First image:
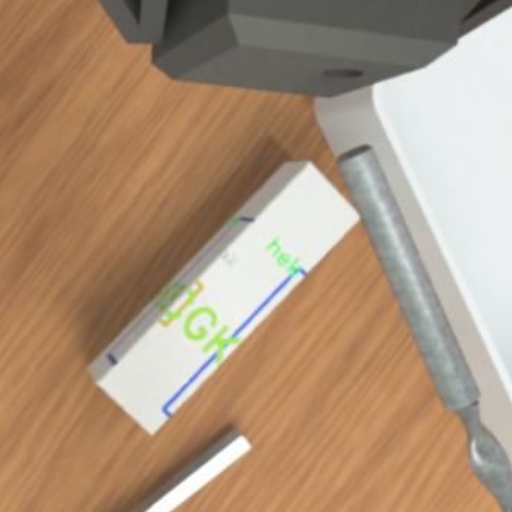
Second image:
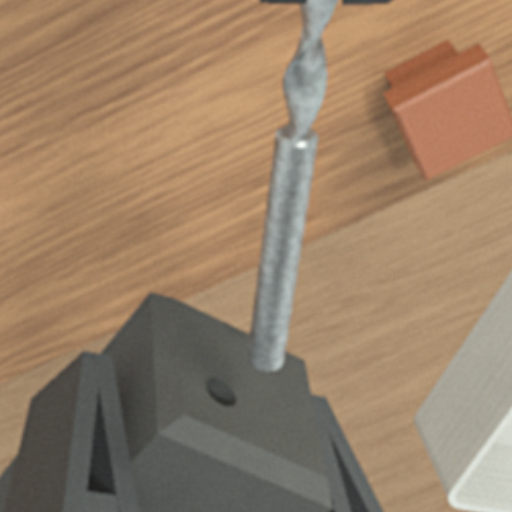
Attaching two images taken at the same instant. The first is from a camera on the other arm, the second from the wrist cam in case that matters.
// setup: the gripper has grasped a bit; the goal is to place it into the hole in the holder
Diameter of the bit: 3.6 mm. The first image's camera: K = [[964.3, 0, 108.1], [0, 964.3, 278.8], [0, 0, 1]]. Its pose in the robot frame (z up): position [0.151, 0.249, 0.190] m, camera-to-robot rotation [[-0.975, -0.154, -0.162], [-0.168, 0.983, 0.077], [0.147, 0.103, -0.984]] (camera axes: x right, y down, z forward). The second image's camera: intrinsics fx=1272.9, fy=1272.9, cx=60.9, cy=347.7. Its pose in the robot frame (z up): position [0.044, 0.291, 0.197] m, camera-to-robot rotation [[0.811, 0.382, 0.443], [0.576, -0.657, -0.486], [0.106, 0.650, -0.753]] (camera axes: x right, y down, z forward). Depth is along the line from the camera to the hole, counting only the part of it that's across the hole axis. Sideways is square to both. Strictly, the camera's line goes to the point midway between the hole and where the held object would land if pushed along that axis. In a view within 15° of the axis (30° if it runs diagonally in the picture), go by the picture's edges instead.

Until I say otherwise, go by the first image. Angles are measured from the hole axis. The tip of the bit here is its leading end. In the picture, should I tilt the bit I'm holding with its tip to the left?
No

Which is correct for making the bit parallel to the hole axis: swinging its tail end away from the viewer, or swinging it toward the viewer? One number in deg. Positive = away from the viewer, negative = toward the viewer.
-15

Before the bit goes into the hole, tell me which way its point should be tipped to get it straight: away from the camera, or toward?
Away

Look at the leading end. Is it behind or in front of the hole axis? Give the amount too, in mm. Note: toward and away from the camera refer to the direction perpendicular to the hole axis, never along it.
In front, 2.1 mm

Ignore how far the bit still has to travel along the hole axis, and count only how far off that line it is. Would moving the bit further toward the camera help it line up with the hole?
No
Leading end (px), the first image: [352, 151]
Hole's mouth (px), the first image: [342, 73]
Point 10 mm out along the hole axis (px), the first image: [335, 179]
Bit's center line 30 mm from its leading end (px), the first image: [477, 434]
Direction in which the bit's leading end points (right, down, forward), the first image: [-0.43, -0.89, -0.14]
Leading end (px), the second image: [264, 361]
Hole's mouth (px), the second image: [220, 392]
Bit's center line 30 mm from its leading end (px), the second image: [302, 96]
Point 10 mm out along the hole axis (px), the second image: [278, 329]
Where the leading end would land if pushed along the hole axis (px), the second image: [221, 408]
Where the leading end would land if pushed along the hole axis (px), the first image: [357, 69]
